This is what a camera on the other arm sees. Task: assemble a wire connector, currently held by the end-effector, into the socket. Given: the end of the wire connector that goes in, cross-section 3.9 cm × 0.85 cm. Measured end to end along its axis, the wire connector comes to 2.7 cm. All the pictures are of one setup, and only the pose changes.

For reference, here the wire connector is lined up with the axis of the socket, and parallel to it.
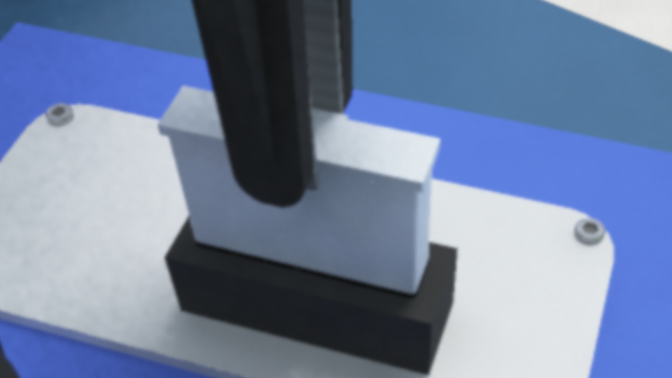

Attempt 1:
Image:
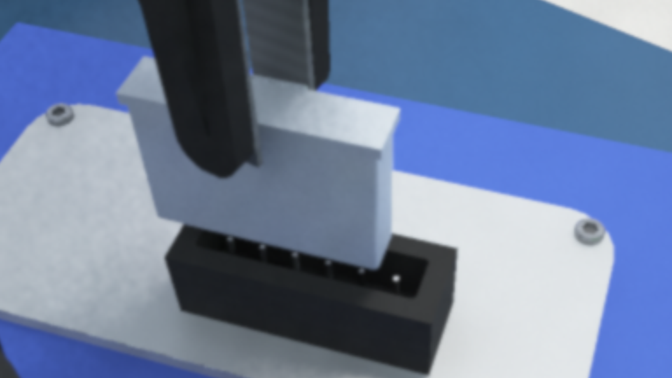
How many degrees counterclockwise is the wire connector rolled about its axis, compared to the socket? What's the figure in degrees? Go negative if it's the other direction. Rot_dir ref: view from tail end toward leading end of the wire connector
0
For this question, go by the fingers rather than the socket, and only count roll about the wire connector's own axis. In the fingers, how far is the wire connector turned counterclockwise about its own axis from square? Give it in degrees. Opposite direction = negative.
+14
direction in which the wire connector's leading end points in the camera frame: [0.01, 0.63, 0.78]
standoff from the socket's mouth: 4.4 mm

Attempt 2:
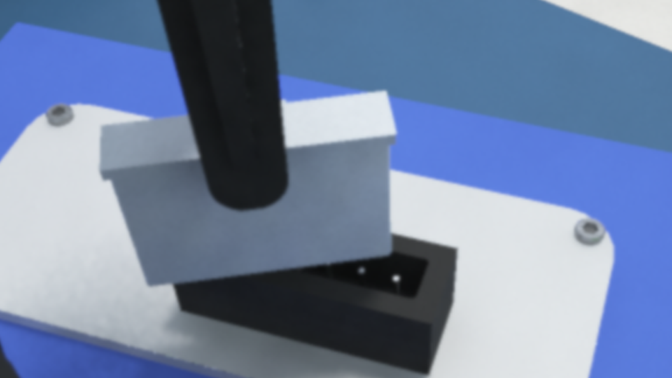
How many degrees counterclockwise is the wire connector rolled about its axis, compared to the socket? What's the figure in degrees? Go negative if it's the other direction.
+27
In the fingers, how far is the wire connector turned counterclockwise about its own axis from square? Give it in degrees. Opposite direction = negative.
0
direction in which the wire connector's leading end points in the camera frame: [0.02, 0.60, 0.80]
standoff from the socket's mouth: 5.4 mm

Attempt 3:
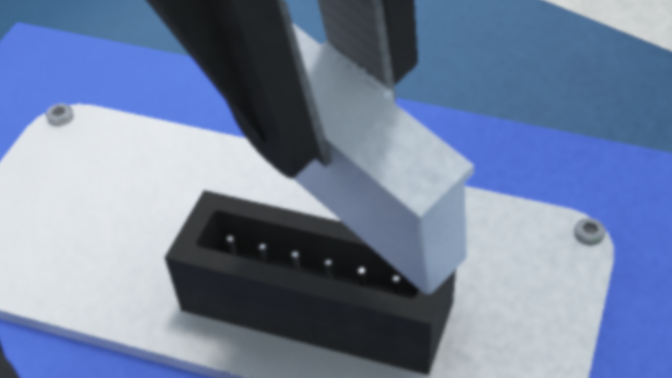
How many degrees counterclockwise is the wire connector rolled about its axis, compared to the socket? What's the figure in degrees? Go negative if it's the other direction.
-28
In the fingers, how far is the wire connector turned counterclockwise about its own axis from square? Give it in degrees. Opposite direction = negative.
0
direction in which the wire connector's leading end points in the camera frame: [0.11, 0.38, 0.92]
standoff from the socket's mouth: 19.4 mm

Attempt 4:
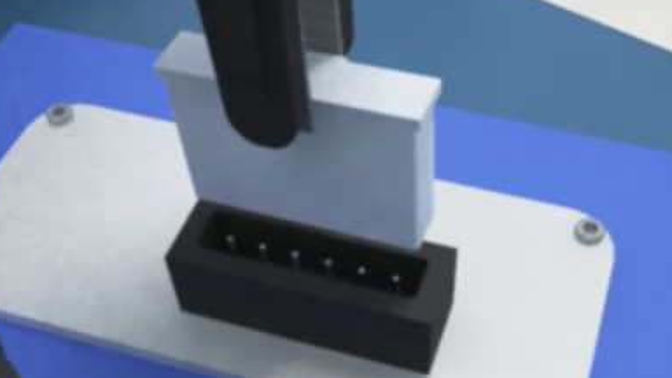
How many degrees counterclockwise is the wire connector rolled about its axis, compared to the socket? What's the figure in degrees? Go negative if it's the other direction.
-2
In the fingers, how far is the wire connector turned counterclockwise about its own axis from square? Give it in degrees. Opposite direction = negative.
0
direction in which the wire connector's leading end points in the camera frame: [0.05, 0.64, 0.77]
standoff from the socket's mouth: 9.0 mm

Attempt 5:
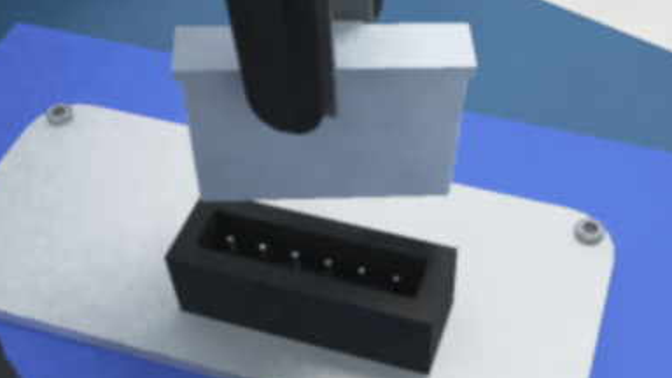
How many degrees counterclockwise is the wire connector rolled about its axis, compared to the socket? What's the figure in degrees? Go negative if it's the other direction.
+22
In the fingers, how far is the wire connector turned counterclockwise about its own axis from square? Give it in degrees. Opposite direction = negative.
+22
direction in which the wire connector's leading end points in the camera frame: [-0.04, 0.59, 0.81]
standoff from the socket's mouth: 14.1 mm

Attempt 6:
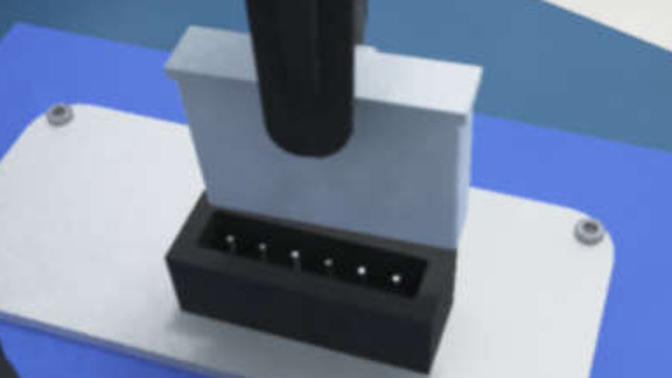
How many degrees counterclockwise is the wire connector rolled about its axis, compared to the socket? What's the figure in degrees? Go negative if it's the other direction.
+2
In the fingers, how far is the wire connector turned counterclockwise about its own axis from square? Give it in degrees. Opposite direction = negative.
-11
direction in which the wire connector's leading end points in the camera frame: [0.05, 0.61, 0.79]
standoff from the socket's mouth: 16.2 mm

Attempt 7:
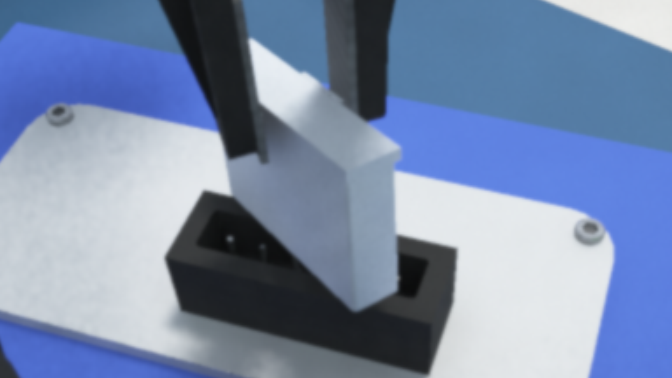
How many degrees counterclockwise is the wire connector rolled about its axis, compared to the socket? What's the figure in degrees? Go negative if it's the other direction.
-36
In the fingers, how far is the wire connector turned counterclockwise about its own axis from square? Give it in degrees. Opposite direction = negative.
+17
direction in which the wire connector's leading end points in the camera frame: [0.04, 0.74, 0.67]
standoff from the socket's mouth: 3.5 mm
